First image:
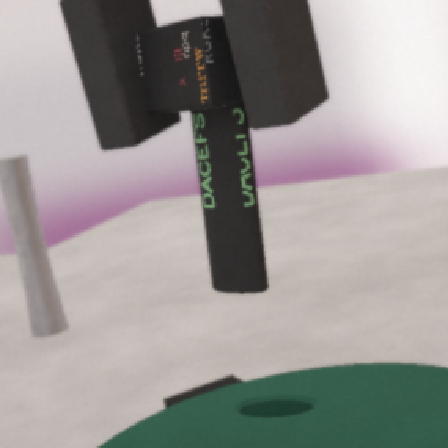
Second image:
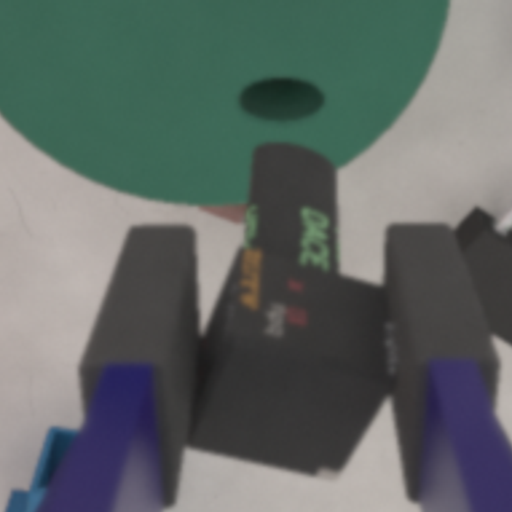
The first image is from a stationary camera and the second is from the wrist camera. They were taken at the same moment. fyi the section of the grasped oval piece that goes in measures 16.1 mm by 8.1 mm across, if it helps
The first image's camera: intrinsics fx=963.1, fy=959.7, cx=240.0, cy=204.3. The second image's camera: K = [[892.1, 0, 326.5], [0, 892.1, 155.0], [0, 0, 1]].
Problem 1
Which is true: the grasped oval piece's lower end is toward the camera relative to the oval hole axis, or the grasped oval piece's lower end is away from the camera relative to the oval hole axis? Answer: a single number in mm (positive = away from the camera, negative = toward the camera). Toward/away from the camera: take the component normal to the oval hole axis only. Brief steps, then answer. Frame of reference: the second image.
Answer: The second image: tip at [295, 161], oval hole at [281, 101]
The first image: tip at [240, 290], oval hole at [275, 405]
Let g be the gap along the axis, d the offset away from the second image's camera, and s the offset to the right in the second image
s ≈ 2.7 mm
In the second image it looks 10.8 mm out along the axis: 0.42 g + 0.91 d - 0.02 s = 10.8
In the first image it looks 25.5 mm out along the axis: 0.93 g + 0.32 d + 0.18 s = 25.5
Solving: g = 27.1 mm, d = -0.6 mm
Answer: -0.6
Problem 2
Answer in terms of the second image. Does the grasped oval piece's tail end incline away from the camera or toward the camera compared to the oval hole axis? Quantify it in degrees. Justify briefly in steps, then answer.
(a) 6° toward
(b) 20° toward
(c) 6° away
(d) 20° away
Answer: If it were straight, the grasped oval piece would be seen about 29° from end-on
It's seen about 35° from end-on
Its tail end leans 35 - 29 = 6° away from the camera, so its tip points toward the camera
Answer: c
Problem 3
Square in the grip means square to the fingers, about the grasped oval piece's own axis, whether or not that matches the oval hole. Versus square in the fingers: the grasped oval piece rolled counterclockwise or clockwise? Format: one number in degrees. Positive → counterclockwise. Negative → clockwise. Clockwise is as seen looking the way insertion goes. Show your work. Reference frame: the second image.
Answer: Across its tip, its midline runs from [257, 149] to [332, 172]
Square in the fingers, that would run from [255, 160] to [334, 161]
So it's rolled about 20° clockwise
Answer: -20
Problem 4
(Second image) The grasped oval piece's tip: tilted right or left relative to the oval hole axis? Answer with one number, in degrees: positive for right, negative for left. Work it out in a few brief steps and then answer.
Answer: Tip at [295, 161]
50 mm back along its center line: [288, 370]
If it were straight, that would be at [297, 342]
The difference has a component of 8.9 px left
At about 7.47 px/mm, that's 8.9 / 7.47 = 1.2 mm
Its tail end leans asin(1.2 / 50) = 1° that way, so its tip points right
Answer: 1
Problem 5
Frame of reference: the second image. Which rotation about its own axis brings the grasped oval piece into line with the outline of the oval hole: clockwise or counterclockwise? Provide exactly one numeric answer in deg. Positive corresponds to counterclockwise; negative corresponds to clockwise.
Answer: 20
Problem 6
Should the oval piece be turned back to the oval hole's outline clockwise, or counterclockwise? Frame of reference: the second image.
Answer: counterclockwise
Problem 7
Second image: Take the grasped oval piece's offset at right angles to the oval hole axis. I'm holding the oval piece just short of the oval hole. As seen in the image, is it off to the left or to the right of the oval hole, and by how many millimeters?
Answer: To the right, 2.7 mm
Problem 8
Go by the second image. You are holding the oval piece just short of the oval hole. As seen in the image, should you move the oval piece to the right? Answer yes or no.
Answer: No
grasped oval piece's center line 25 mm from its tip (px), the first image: [226, 176]
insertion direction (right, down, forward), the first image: [0.19, 0.97, 0.17]
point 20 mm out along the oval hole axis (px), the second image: [280, 146]
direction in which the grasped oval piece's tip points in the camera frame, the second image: [-0.01, -0.56, 0.83]
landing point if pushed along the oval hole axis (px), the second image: [294, 98]
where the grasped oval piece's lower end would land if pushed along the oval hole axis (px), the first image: [263, 406]
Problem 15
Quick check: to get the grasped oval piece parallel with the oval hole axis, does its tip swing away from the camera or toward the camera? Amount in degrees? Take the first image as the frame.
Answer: 4° away
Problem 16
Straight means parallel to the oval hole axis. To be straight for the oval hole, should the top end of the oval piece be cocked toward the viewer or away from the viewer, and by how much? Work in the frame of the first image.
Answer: Toward the viewer, 4°
